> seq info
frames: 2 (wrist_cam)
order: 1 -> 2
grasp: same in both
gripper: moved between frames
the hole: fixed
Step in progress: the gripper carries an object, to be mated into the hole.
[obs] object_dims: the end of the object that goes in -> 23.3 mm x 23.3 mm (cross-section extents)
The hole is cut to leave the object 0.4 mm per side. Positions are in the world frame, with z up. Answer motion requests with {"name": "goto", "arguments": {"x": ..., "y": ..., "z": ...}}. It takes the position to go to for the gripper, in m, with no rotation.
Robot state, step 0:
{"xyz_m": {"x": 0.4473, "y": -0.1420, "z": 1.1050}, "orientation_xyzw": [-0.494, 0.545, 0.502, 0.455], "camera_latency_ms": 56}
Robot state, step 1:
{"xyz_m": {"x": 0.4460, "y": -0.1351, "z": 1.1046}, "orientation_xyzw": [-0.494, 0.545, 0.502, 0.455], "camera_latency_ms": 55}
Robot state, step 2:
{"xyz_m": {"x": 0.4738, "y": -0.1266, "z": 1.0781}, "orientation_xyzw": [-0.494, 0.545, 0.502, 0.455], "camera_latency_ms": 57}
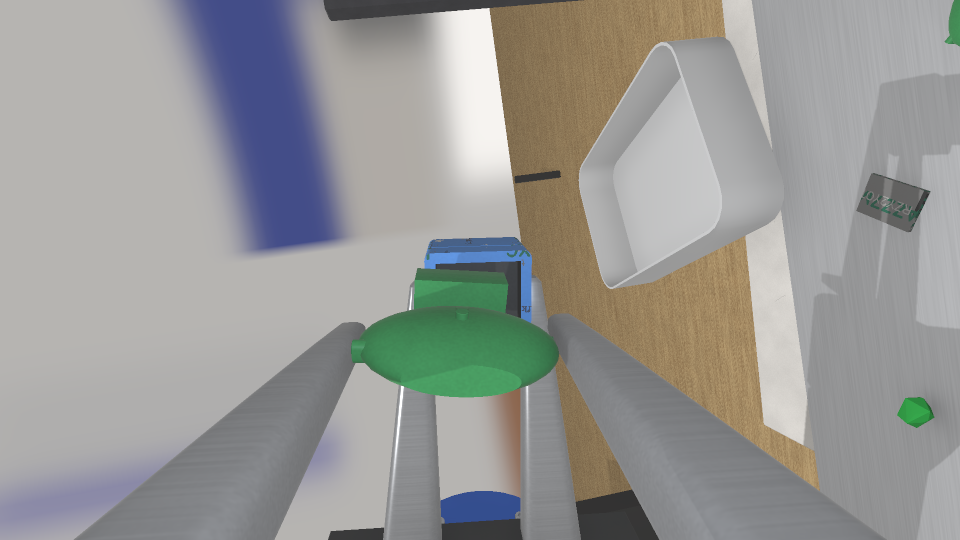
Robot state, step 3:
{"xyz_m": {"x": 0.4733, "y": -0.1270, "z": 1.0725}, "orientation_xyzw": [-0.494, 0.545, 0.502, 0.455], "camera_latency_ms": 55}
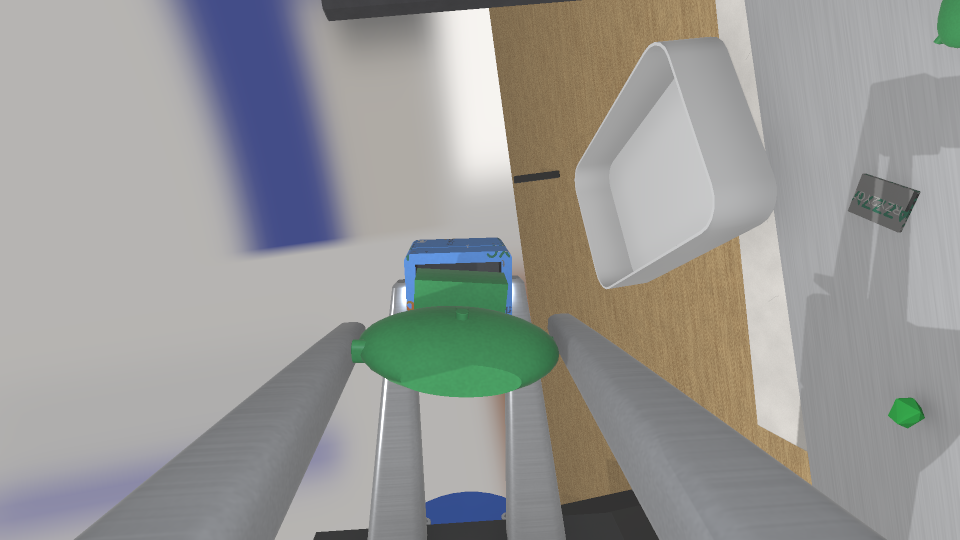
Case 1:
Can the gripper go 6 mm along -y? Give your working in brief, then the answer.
Now at {"x": 0.4733, "y": -0.1270, "z": 1.0725}
Move by {"x": 0.0000, "y": -0.0060, "z": 0.0000}
x: 0.4733 + 0.0000 = 0.4733
y: -0.1270 - 0.0060 = -0.1330
z: 1.0725 + 0.0000 = 1.0725
=> {"name": "goto", "arguments": {"x": 0.4733, "y": -0.1330, "z": 1.0725}}

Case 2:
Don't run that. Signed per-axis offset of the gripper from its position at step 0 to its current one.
{"x": 0.0260, "y": 0.0150, "z": -0.0325}
